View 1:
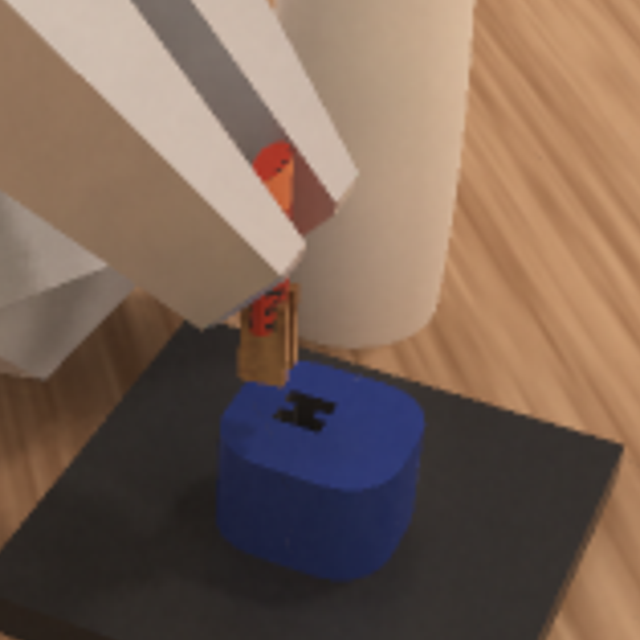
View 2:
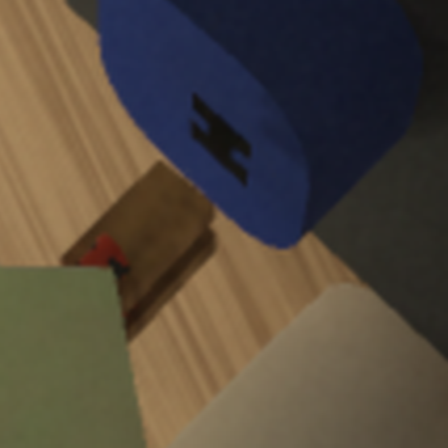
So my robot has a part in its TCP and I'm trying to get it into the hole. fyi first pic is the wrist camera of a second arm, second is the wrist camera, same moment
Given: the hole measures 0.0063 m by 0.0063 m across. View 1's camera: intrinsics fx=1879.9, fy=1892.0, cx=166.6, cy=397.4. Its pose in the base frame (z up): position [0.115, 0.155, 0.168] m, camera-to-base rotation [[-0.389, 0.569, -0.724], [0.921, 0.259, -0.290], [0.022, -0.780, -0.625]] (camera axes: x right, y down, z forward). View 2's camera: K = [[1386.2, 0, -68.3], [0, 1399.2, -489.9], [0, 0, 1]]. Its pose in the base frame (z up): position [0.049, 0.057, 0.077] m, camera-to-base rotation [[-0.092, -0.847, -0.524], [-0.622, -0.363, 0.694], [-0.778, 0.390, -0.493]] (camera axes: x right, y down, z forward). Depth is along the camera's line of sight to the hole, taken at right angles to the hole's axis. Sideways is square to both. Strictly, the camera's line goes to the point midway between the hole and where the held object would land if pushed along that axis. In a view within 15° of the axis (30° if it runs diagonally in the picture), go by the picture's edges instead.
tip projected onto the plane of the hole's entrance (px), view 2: (256,140)
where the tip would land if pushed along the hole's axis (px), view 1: (264,422)
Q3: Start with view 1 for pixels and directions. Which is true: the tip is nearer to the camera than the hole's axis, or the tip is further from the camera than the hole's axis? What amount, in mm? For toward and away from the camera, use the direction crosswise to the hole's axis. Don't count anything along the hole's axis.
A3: 3 mm nearer
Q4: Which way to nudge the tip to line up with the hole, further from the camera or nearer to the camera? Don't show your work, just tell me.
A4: further
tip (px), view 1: (268,371)
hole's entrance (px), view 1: (304,411)
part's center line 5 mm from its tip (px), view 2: (146,247)
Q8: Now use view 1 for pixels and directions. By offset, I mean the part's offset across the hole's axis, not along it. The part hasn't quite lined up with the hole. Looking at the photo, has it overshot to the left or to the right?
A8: It has overshot to the left.
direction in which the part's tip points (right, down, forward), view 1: [0.02, 0.79, 0.61]
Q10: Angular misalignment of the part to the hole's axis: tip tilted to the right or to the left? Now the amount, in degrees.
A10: 2° right
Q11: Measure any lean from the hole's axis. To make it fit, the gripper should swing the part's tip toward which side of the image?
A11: Left
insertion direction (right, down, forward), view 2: [0.78, -0.39, 0.49]
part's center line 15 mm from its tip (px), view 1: (270,266)
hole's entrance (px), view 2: (219,139)
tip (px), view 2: (188,203)
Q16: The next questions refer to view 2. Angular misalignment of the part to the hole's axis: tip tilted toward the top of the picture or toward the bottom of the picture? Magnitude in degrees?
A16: 3° up
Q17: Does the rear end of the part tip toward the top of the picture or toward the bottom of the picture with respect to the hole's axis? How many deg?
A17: 3° down
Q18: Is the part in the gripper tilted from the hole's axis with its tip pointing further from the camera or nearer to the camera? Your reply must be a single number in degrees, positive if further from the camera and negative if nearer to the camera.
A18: +1
